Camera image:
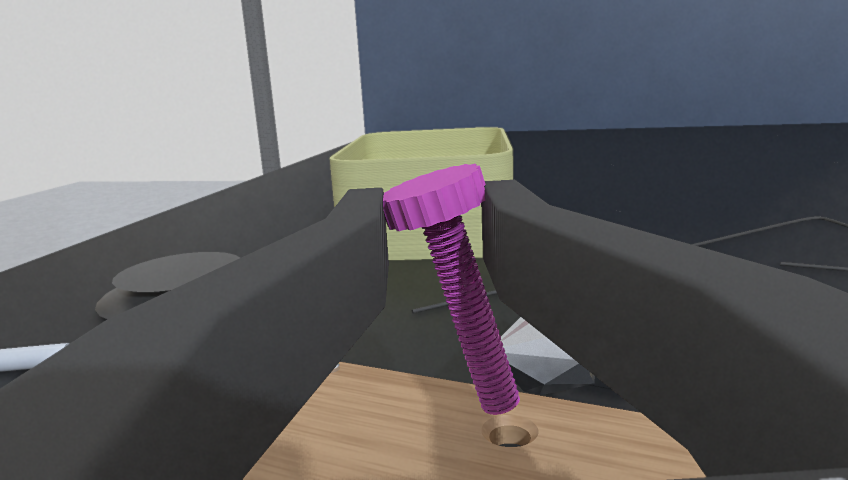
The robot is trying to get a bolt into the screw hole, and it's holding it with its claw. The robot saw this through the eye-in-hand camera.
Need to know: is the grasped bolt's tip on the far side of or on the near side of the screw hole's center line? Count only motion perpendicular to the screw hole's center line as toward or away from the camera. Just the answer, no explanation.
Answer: Near side
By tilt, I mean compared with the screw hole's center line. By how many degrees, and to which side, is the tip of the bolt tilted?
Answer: 14.9° to the right
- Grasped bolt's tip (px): (501, 403)
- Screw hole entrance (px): (509, 430)
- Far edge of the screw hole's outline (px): (509, 418)
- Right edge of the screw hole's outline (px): (530, 430)
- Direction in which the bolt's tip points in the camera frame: [0.31, 0.91, 0.26]
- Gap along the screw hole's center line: 8.9 mm
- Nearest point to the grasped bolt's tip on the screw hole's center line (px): (509, 399)
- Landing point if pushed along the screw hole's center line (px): (502, 435)
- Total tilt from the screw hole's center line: 15.0 degrees
